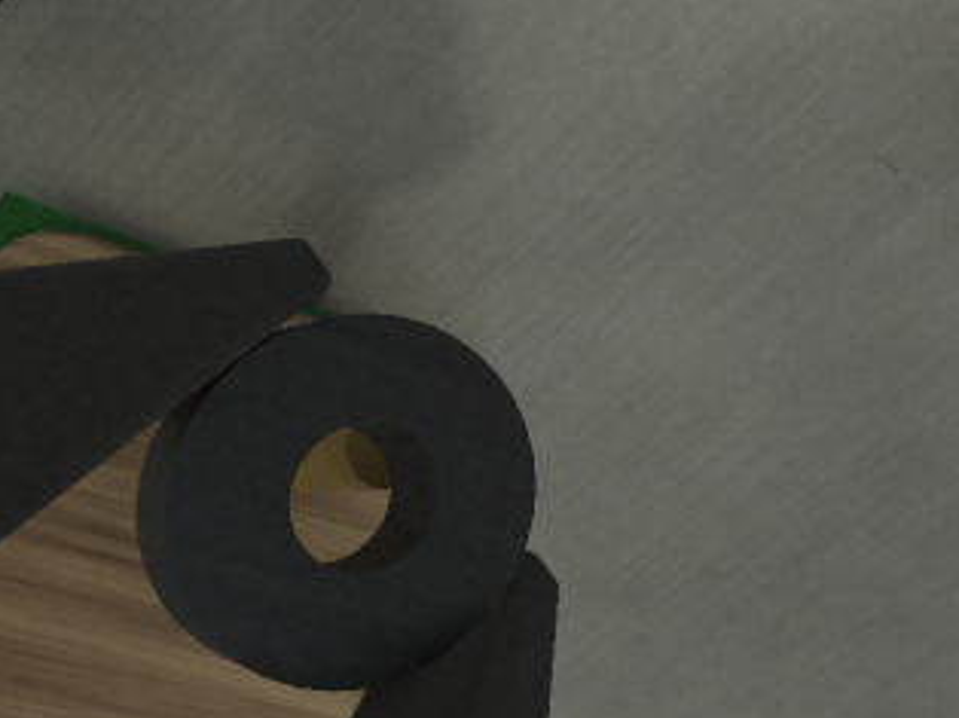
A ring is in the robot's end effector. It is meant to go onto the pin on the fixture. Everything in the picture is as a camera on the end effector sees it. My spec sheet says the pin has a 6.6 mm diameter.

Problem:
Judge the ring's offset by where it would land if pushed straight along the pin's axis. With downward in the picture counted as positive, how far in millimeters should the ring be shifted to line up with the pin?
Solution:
-4 mm

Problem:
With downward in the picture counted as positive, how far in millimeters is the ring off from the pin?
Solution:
+4 mm

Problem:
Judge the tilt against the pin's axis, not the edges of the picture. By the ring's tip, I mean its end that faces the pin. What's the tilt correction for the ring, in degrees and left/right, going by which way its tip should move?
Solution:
3° right

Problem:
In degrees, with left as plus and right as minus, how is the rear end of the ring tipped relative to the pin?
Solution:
-3°

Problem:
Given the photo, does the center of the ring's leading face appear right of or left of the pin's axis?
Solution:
left

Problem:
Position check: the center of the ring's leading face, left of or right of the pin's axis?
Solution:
left
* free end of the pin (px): (390, 445)
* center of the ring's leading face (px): (323, 493)
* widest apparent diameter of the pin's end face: 89 px
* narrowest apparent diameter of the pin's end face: 84 px
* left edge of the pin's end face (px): (346, 444)
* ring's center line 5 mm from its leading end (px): (347, 495)
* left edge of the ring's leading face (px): (136, 492)
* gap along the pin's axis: 10 mm
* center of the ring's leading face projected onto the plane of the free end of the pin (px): (289, 493)
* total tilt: 4°
